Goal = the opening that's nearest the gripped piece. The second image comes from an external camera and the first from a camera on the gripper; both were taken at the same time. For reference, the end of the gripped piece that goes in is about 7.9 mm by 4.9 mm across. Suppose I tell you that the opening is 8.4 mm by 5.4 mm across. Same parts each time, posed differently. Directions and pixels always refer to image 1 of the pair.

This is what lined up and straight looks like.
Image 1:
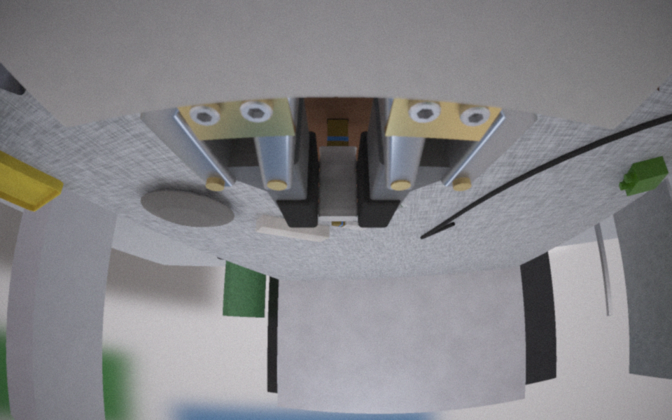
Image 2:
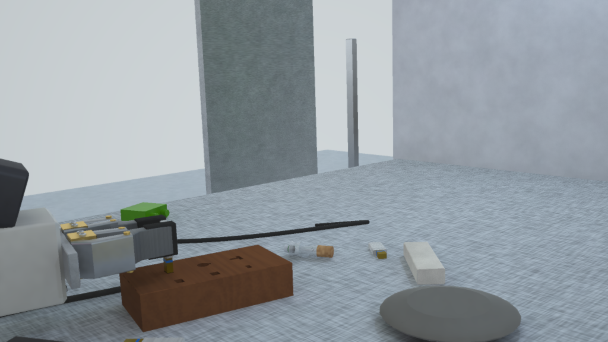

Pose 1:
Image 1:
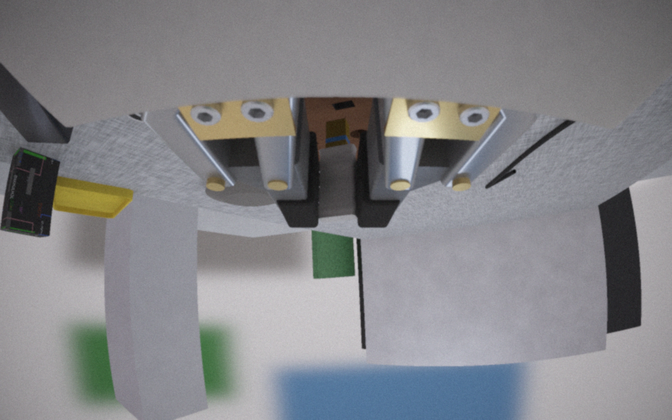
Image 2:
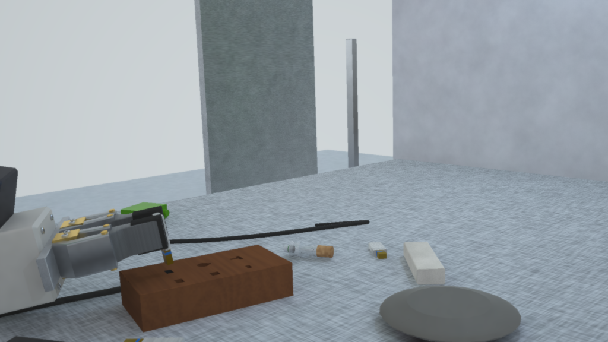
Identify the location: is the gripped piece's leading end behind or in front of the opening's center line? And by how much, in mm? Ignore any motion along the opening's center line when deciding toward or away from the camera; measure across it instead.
behind, 1 mm
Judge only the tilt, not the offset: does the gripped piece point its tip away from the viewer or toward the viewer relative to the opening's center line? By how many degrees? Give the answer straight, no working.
away, 8°
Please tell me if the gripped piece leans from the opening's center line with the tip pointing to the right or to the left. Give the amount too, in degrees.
right, 2°

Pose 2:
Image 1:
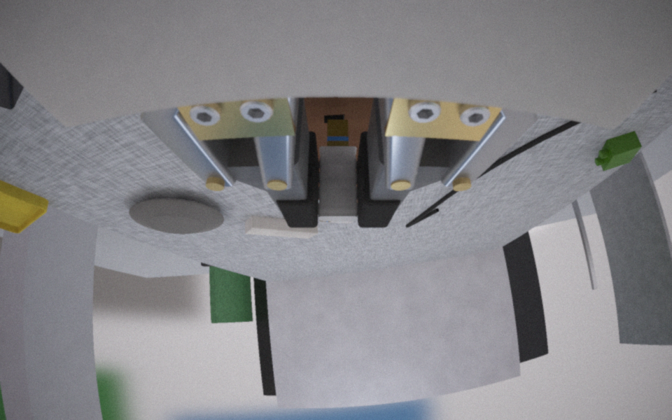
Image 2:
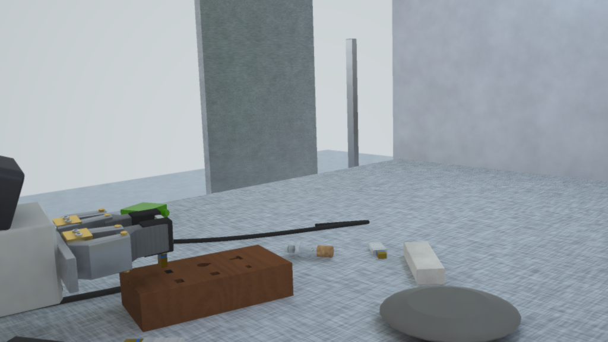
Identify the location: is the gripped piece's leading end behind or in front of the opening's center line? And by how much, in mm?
in front, 4 mm
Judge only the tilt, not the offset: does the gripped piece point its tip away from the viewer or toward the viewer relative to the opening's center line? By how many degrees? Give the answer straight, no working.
away, 1°
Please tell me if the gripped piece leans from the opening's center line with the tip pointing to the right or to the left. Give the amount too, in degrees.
right, 6°
